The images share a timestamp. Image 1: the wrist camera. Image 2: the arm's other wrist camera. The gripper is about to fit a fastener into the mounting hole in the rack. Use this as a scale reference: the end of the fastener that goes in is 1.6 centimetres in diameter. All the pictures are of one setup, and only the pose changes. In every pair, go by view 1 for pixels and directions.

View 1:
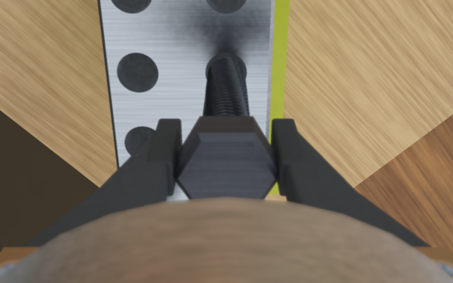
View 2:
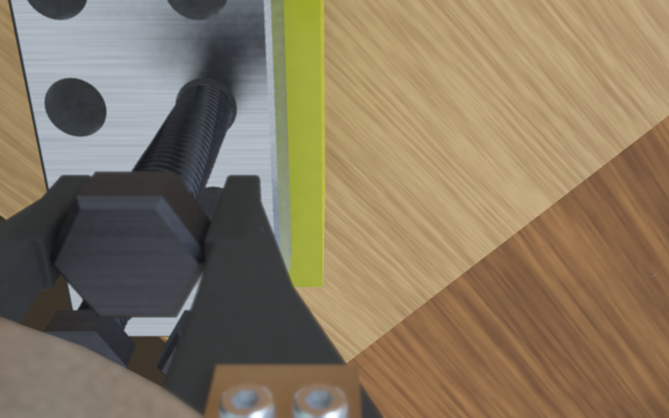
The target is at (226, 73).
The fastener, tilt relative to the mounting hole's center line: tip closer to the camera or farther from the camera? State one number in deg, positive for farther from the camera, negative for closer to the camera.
0
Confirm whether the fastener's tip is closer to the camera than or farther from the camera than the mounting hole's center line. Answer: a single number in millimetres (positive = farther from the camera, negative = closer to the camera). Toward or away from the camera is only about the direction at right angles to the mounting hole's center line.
0
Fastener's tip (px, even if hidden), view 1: (226, 74)

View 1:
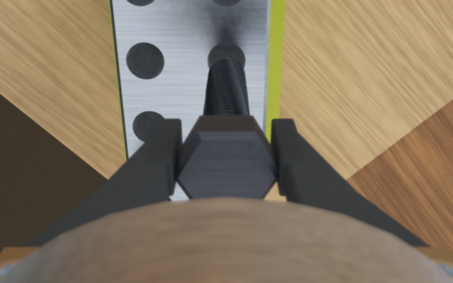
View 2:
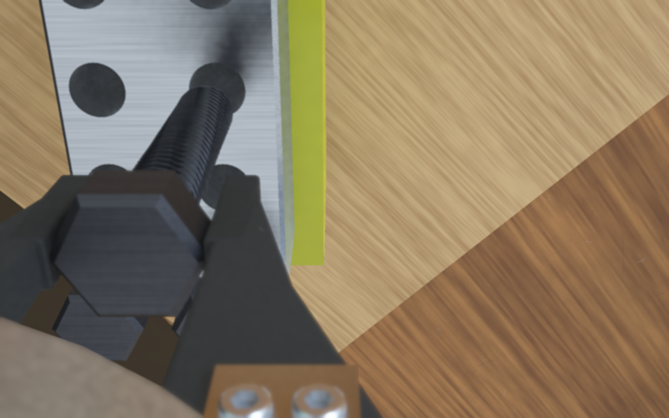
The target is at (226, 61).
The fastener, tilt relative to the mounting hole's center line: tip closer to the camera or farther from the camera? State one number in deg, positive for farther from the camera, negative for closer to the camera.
0
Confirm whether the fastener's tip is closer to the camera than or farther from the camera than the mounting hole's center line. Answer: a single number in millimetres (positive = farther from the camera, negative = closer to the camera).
0
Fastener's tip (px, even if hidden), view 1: (226, 75)

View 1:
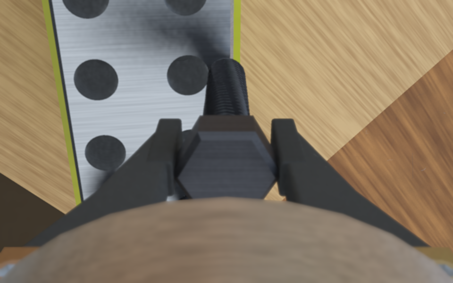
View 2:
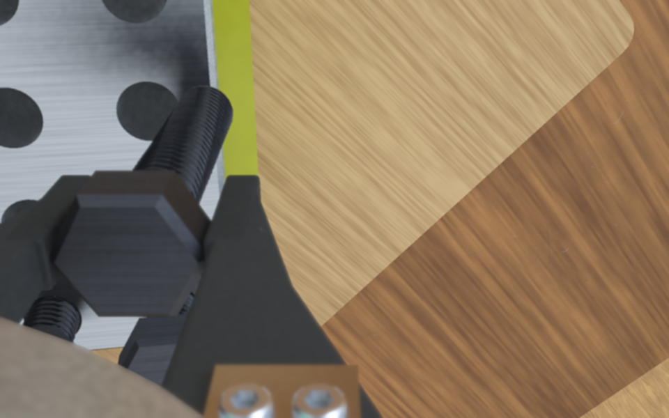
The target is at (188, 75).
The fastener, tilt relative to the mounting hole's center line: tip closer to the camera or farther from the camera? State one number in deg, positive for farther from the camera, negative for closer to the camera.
3
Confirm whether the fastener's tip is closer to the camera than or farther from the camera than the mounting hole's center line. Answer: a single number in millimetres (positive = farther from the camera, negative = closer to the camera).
6
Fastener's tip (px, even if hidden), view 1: (226, 75)

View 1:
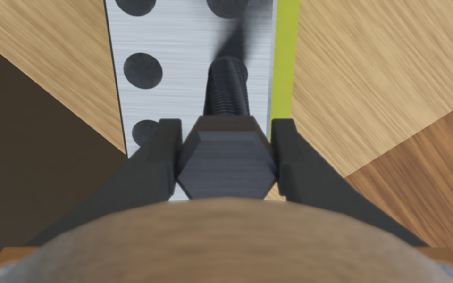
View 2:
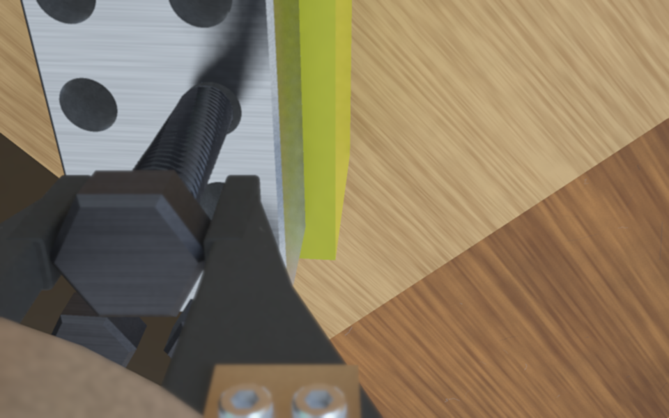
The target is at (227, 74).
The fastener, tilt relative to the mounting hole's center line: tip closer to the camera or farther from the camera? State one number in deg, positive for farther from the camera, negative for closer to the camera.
8
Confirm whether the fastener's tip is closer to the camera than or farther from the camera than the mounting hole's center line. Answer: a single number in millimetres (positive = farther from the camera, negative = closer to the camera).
-2
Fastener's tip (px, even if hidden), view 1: (226, 75)

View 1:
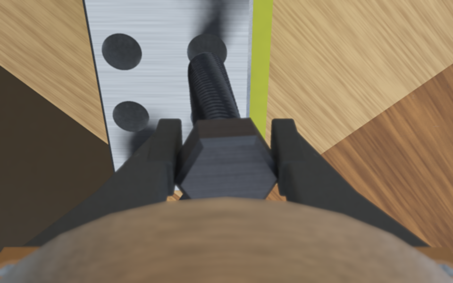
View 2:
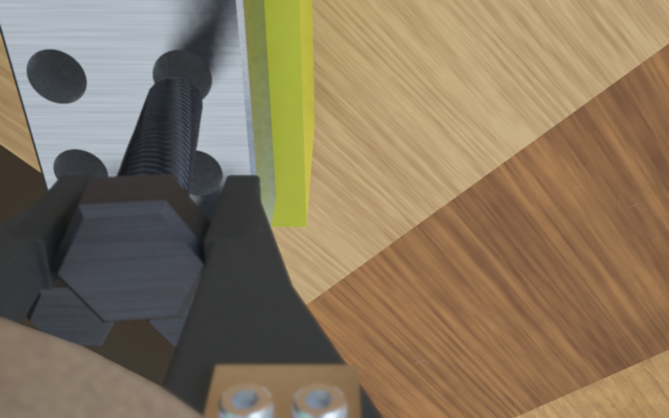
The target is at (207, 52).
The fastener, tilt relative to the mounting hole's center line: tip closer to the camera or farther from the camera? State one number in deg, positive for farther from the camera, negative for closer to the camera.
7
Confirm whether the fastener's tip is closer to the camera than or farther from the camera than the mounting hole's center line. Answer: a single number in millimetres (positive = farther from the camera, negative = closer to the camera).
2
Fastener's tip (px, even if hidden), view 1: (206, 69)

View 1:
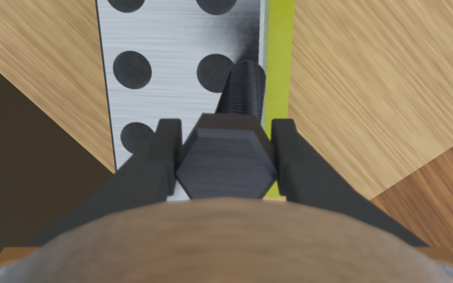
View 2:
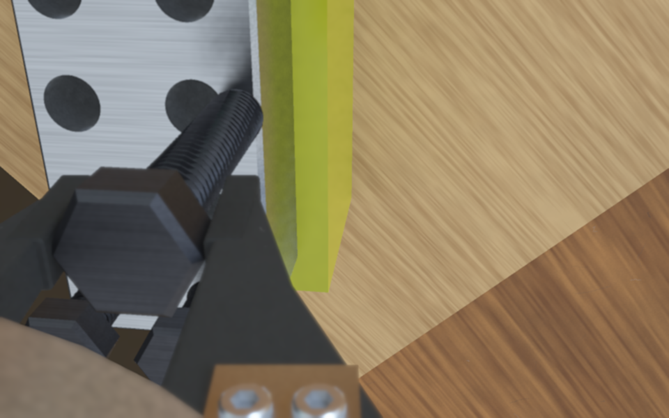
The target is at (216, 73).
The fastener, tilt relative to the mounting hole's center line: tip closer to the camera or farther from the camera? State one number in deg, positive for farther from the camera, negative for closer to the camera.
1
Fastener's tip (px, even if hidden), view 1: (247, 77)
